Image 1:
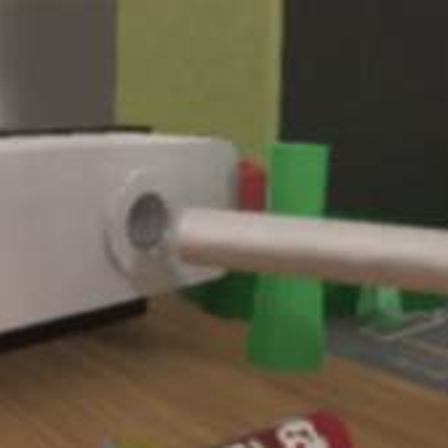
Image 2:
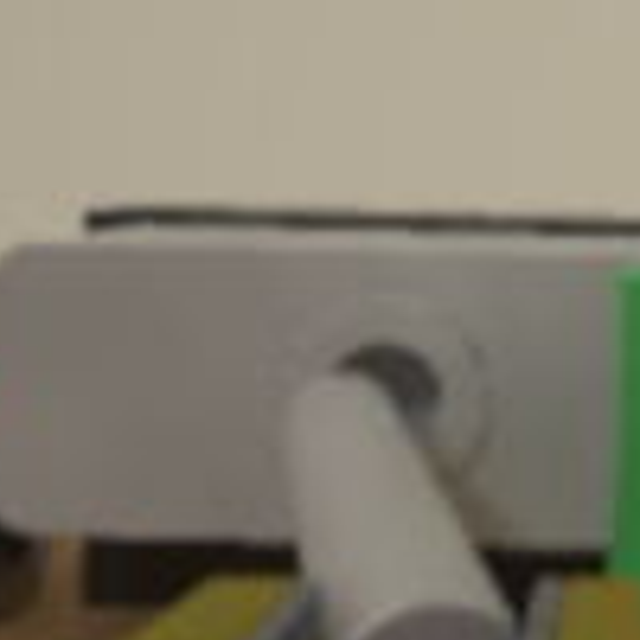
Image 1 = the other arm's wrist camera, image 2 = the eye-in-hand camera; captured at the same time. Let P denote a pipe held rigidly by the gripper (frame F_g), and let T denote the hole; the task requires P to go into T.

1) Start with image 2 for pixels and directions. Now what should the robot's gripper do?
Tilt the pipe's back end 18° to the left, pivoting on its tip. Move the pipe 2.5 mm to the right and 1.0 mm toward the top of the picture. Then guide it straight in.
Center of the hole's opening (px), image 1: [149, 223]
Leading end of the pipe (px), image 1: [187, 235]
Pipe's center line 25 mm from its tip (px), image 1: [269, 244]
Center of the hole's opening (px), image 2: [384, 400]
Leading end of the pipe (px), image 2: [340, 427]
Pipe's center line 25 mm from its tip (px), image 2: [351, 459]
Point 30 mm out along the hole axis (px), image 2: [335, 436]
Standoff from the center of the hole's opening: 17.9 mm
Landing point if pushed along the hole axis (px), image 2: [369, 406]
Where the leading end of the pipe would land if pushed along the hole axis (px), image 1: [143, 227]
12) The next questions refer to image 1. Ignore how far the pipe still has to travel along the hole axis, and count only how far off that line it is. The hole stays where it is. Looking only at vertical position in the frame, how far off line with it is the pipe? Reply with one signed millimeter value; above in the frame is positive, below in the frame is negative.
-1.6 mm
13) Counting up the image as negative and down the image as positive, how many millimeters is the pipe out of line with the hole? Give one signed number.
+1.6 mm
